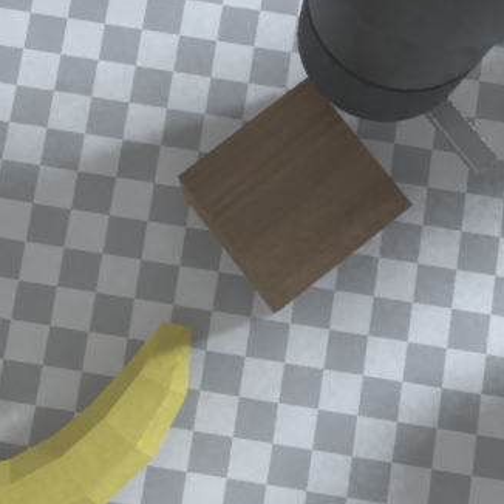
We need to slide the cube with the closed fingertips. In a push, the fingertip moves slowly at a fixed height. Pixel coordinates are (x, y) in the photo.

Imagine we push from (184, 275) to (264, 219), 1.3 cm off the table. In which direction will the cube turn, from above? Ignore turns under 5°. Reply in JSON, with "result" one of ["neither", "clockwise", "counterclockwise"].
{"result": "neither"}
